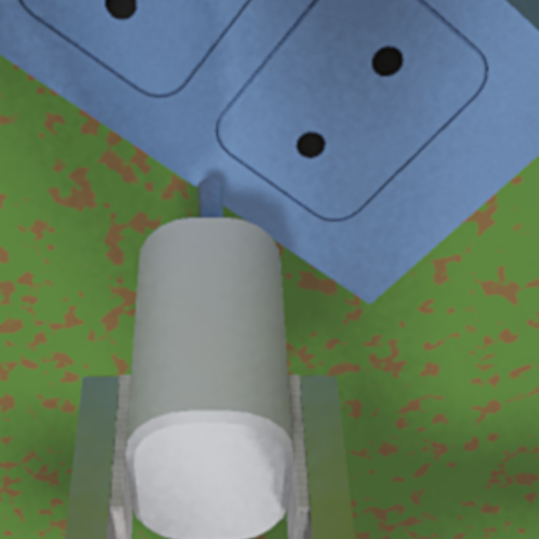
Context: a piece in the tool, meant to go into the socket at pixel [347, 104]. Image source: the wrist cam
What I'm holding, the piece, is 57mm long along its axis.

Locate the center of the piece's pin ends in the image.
(209, 229)
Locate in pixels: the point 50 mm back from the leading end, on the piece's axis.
(209, 449)
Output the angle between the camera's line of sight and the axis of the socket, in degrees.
27 degrees
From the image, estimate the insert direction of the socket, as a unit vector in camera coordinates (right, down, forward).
[0.04, -0.72, 0.69]
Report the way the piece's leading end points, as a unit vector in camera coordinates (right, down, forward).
[0.00, -0.79, 0.61]
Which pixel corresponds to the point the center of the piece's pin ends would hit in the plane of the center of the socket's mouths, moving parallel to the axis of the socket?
(211, 207)
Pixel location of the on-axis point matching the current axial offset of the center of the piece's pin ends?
(350, 125)
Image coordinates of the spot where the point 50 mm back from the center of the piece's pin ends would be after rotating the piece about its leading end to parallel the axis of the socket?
(194, 426)
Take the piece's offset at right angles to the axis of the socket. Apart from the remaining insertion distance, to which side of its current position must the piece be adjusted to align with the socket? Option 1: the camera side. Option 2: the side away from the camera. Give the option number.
1
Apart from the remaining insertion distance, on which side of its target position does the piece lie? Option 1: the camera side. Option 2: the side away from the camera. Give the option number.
2
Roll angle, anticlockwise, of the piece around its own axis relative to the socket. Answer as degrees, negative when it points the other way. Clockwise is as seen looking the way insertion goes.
36
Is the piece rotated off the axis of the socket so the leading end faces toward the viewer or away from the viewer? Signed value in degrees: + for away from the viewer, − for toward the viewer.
-6
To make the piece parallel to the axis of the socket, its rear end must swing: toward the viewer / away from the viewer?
Toward
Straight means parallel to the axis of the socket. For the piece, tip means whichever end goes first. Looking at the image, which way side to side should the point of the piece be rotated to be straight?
Right
